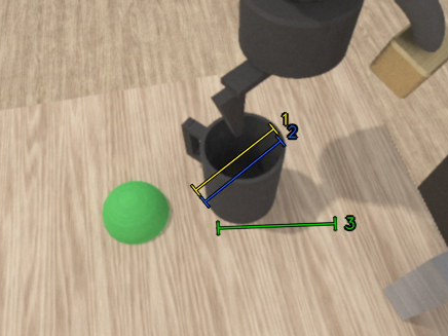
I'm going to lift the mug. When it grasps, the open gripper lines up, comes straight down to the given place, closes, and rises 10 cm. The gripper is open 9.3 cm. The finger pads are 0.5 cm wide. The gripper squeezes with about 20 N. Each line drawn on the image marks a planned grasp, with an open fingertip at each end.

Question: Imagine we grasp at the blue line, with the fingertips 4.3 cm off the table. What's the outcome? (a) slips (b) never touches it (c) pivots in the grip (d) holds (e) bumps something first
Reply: d
